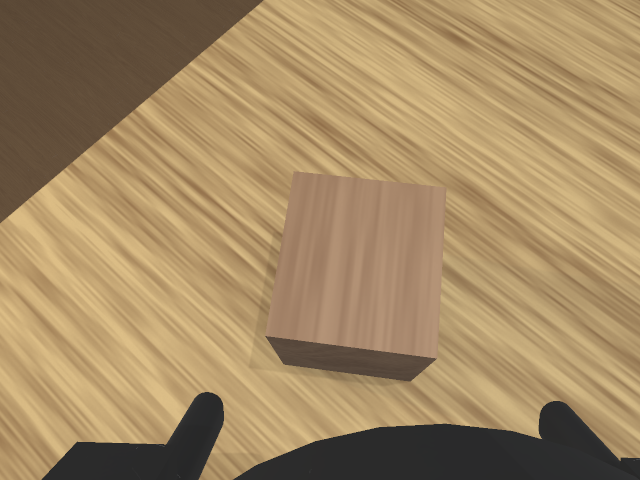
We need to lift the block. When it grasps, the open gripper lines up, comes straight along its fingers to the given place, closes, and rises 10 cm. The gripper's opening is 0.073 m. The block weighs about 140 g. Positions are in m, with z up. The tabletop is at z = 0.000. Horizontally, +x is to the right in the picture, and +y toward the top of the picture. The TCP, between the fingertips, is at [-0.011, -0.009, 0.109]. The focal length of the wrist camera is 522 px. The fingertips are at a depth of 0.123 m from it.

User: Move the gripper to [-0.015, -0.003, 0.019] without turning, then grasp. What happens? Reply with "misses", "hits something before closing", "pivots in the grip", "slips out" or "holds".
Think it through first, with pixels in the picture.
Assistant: Open fingertips: [260, 408] and [442, 413]
Their height above the table: 0.019 m
Way in: clear.
Between the pads: nothing. They close 0.011 m to the side of it.
Answer: misses

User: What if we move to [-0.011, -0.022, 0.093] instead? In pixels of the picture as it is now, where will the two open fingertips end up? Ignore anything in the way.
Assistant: [234, 466] and [521, 475]
